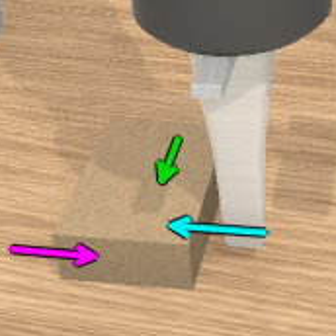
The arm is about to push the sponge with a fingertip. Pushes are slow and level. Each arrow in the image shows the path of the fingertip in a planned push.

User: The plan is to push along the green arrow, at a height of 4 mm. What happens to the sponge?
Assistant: It slides along with almost no turn.
